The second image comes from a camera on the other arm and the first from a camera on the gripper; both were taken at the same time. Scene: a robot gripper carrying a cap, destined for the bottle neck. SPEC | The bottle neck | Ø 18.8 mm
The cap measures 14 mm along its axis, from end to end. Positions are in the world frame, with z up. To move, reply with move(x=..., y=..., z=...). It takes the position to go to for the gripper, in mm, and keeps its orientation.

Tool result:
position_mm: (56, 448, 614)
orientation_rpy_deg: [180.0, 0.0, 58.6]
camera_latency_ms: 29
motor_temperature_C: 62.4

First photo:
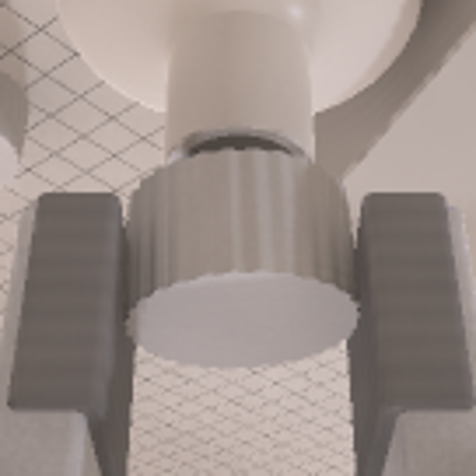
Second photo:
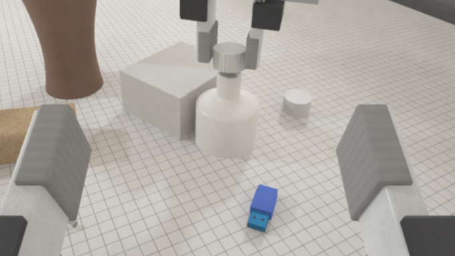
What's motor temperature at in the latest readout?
62.4 C
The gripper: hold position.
move(x=56, y=448, z=614)
